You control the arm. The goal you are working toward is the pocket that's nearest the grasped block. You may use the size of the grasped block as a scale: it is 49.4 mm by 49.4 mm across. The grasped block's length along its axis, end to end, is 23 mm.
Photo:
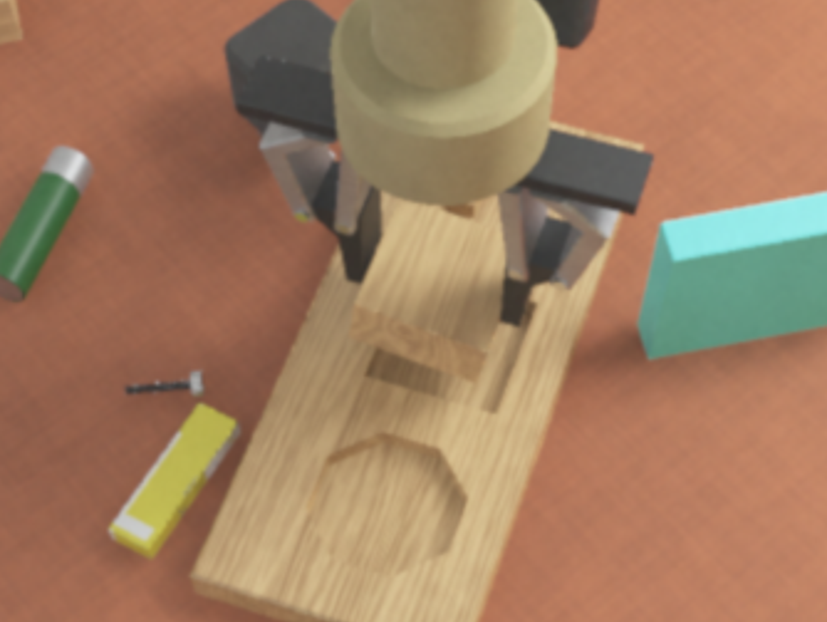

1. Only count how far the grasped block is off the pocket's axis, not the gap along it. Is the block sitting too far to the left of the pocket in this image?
Yes
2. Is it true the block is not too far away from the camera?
No
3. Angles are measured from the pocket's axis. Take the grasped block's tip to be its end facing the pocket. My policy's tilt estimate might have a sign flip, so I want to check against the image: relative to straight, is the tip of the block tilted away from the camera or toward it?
The tip is tilted away from the camera.
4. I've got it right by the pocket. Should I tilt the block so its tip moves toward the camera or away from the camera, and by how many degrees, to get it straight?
Tip toward the camera, 3°
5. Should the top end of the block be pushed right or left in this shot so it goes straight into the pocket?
Left.
